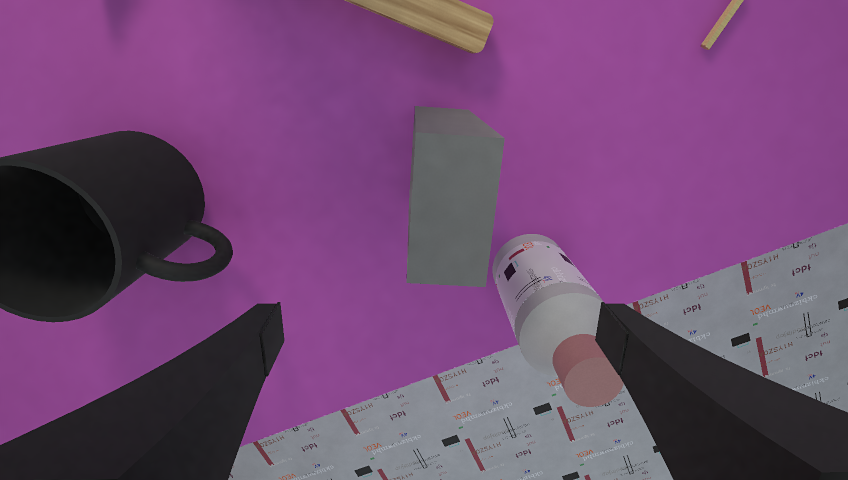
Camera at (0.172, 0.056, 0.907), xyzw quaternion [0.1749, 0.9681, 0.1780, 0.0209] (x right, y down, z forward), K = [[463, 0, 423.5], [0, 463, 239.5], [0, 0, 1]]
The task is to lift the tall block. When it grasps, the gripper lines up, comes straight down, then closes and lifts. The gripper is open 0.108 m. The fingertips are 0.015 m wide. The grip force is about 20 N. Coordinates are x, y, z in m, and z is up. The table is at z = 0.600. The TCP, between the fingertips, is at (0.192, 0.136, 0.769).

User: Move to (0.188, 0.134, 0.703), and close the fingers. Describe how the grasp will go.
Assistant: It's held firmly, and lifts cleanly.

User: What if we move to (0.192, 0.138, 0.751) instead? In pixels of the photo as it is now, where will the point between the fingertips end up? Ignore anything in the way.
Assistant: (440, 301)

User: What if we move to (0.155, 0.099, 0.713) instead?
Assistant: (487, 153)
